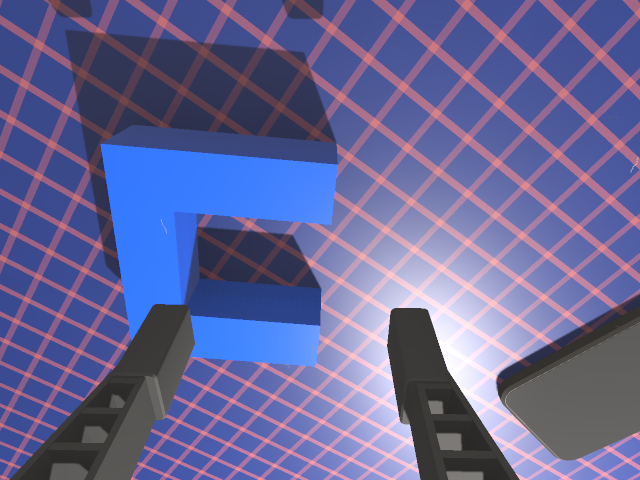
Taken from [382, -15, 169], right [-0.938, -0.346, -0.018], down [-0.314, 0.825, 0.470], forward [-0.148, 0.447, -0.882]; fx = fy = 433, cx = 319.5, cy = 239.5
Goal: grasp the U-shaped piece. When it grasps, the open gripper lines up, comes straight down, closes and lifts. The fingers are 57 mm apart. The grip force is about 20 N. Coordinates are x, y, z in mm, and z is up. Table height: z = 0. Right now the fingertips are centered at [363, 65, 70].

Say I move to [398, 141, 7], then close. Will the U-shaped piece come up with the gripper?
No.
